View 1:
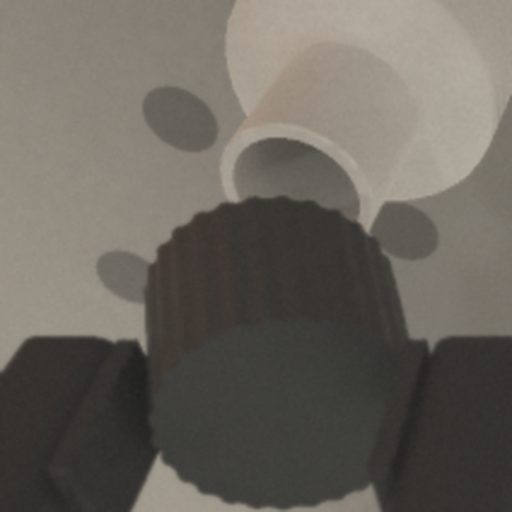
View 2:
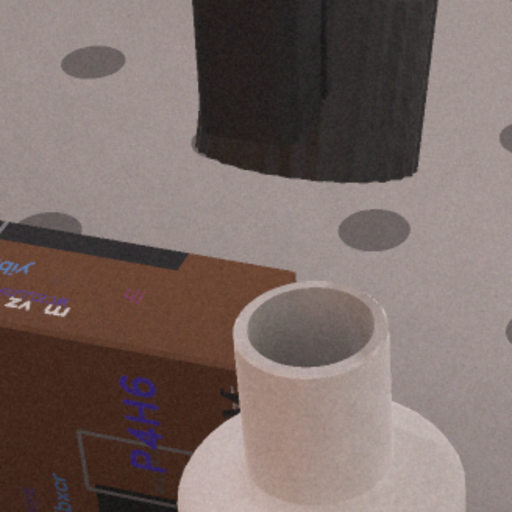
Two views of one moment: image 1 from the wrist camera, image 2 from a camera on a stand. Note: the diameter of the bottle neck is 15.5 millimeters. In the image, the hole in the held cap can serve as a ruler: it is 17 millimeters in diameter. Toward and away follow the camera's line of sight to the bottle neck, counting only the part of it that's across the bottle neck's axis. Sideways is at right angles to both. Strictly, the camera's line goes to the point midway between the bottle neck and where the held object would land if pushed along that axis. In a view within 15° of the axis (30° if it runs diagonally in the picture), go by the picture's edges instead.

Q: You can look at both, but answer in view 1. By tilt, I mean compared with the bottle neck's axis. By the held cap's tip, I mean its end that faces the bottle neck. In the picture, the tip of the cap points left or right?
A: left

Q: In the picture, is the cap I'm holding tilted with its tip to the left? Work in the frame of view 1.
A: Yes

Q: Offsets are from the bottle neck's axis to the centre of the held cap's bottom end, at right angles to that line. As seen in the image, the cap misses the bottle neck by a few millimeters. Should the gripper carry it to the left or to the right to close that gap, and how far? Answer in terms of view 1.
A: To the left, 3 mm

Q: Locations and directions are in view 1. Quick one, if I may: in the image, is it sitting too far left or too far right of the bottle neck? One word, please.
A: right

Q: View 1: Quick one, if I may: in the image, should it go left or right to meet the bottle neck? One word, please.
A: left

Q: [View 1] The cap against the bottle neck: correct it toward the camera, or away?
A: away

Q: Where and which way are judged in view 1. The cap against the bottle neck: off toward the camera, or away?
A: toward the camera

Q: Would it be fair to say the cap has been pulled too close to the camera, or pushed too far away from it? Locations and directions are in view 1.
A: pulled
